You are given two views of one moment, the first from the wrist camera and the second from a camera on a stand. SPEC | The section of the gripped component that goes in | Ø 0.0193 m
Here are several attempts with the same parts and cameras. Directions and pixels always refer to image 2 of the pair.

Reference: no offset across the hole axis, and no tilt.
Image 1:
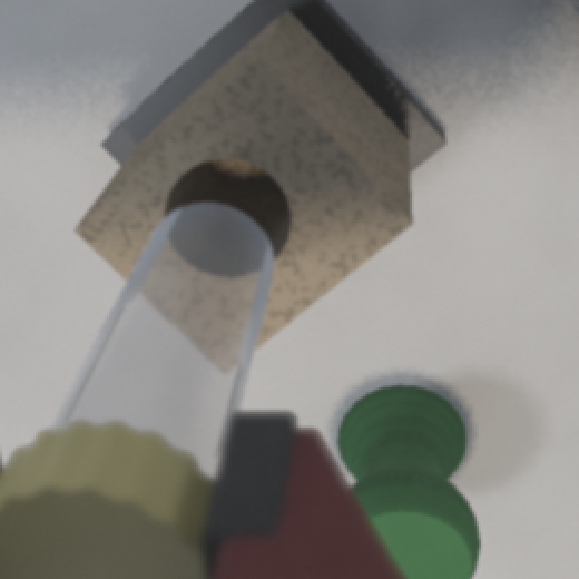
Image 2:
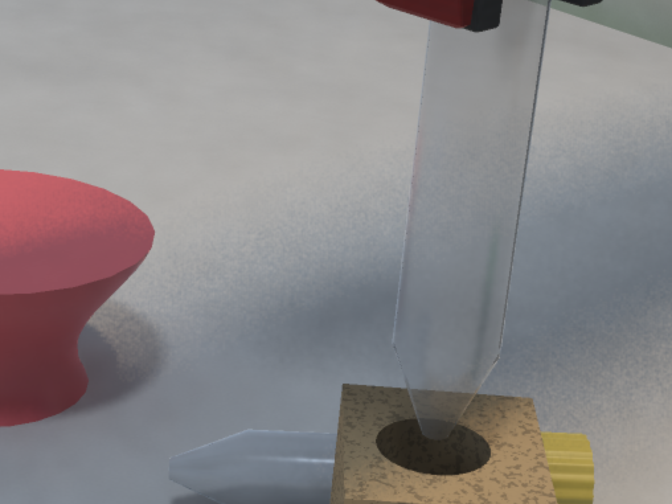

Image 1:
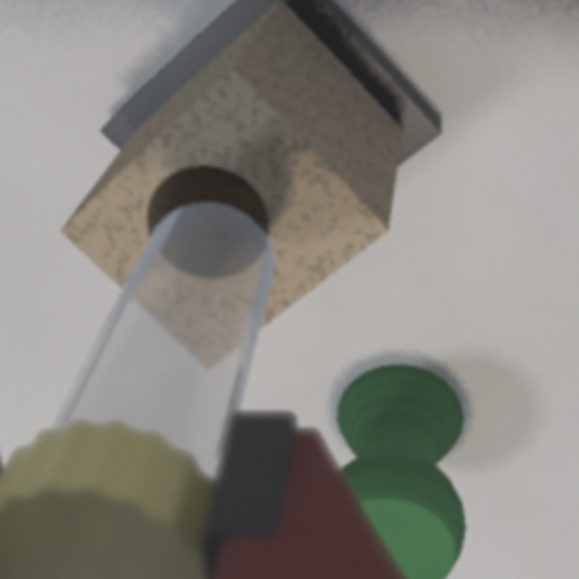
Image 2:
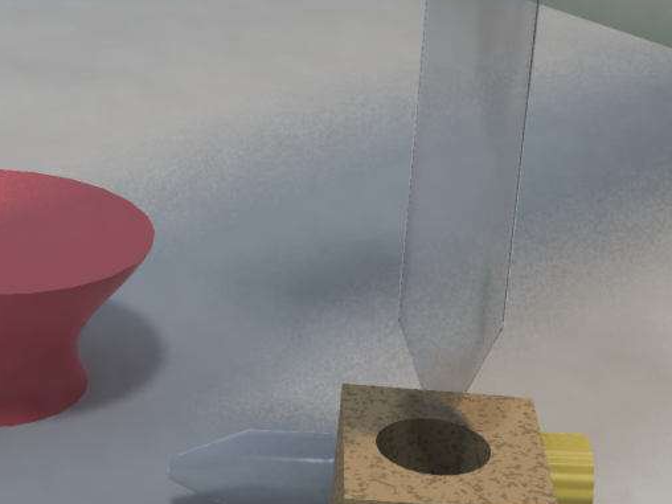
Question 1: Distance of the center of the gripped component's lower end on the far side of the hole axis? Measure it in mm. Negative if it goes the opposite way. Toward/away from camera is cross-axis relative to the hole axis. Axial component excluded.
5
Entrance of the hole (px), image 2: (433,446)
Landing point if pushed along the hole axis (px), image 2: (438,434)

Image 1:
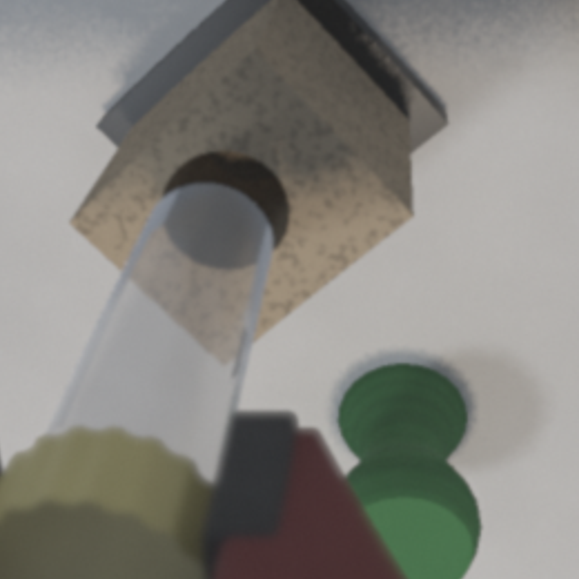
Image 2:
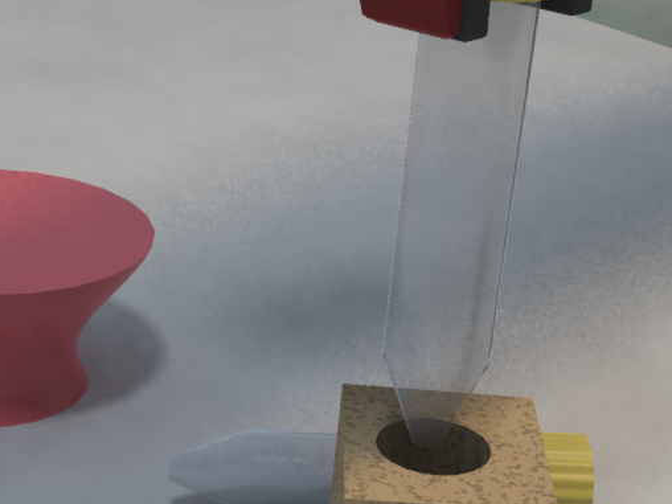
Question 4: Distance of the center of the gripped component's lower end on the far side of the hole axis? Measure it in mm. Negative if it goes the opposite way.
1
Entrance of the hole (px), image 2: (433,446)
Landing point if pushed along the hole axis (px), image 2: (425,442)

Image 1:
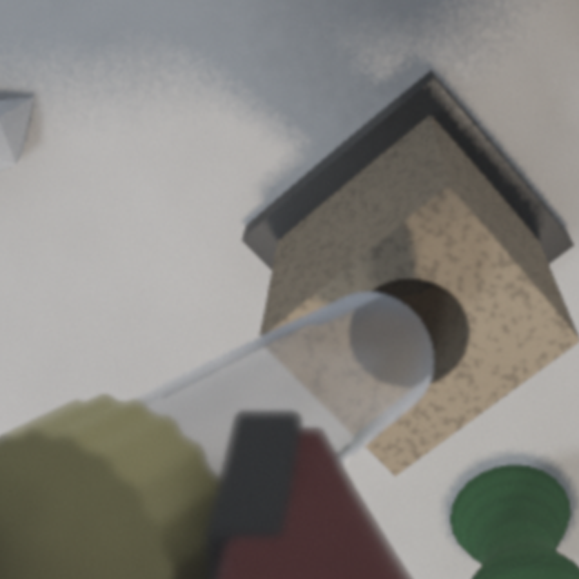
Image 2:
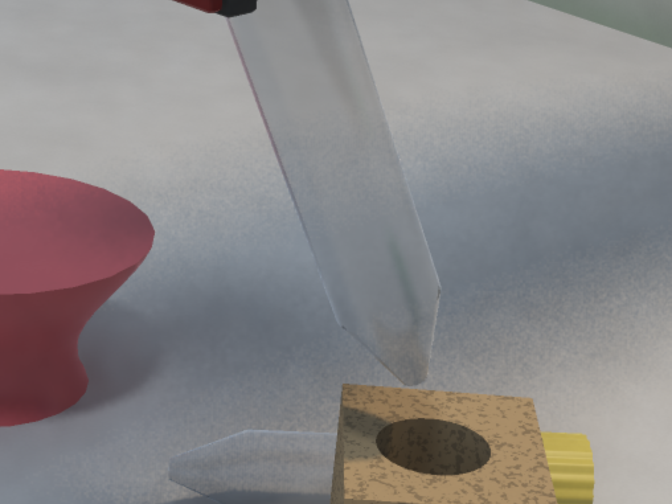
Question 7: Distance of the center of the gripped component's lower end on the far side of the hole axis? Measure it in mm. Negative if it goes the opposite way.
3
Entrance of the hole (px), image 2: (433,446)
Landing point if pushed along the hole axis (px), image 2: (407,435)

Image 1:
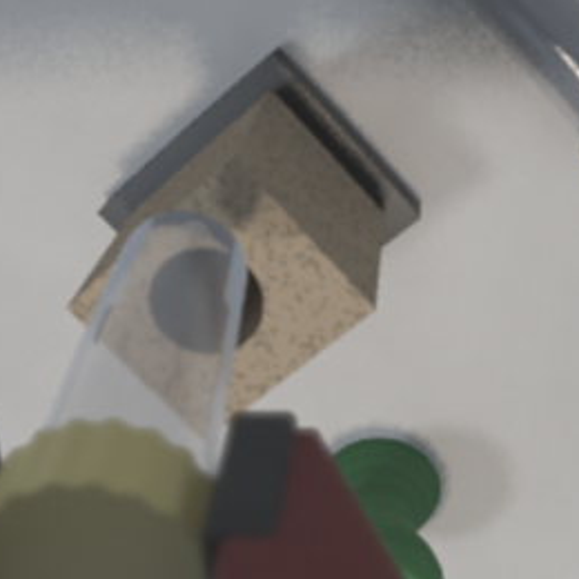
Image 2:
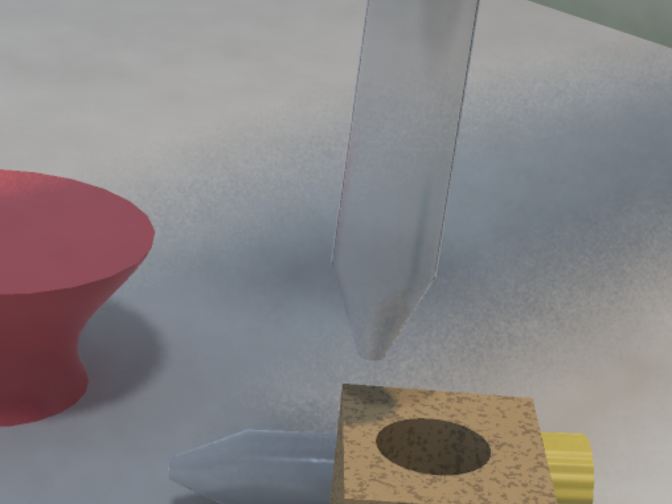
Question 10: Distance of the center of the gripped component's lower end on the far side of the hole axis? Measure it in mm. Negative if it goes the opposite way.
11
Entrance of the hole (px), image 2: (433,446)
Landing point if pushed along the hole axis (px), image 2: (364,409)
